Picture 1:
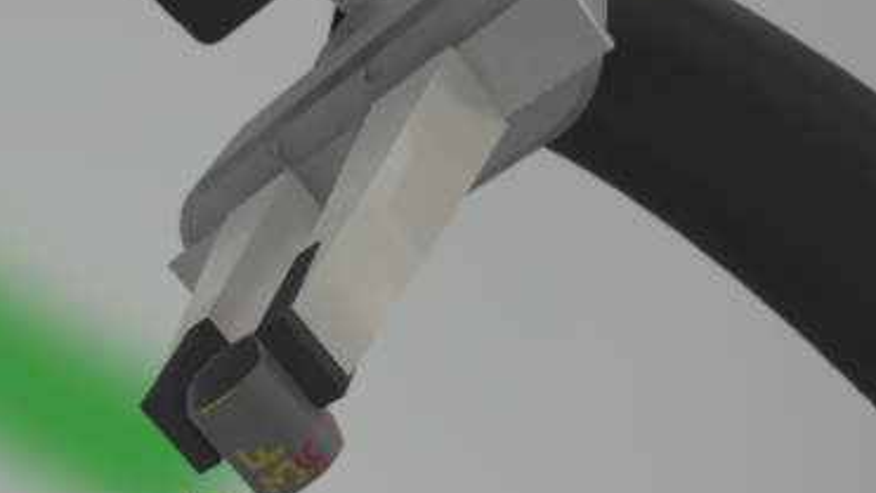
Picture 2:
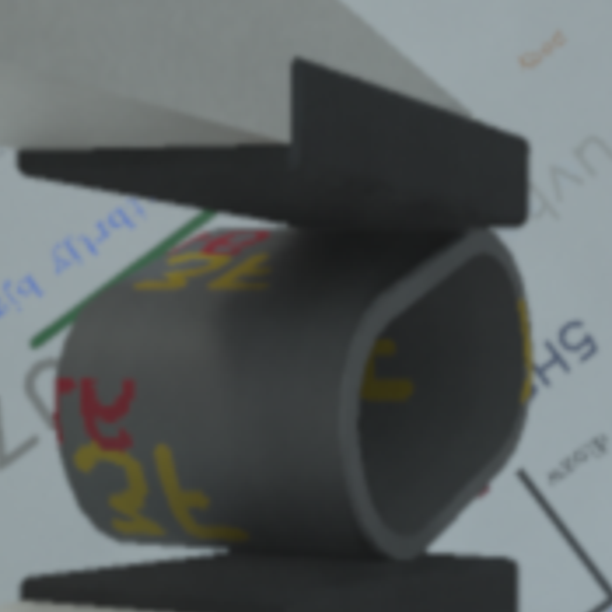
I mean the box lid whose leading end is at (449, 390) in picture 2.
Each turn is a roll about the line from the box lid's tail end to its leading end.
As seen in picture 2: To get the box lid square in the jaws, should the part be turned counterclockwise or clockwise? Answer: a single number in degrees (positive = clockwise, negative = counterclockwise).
23.1
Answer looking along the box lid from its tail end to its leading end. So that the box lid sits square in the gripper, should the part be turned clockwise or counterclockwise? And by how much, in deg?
counterclockwise, 23.1 degrees
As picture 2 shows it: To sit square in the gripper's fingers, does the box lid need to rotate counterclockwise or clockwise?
clockwise
